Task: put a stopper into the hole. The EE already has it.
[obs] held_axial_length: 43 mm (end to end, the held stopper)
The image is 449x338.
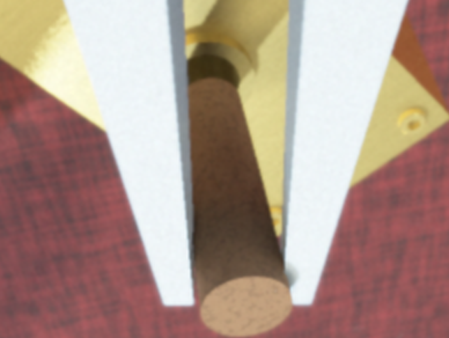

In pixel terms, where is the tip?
(208, 104)
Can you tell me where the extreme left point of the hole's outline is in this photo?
(168, 92)
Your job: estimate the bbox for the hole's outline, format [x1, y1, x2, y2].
[167, 54, 240, 113]
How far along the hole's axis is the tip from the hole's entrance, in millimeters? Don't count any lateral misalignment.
5 mm
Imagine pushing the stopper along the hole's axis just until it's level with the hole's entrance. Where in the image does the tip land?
(204, 84)
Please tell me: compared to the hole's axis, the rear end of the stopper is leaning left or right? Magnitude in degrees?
Left, 1°
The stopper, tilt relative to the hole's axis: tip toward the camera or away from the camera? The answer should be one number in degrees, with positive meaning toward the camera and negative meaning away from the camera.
-1
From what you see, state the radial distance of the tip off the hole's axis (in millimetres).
0 mm
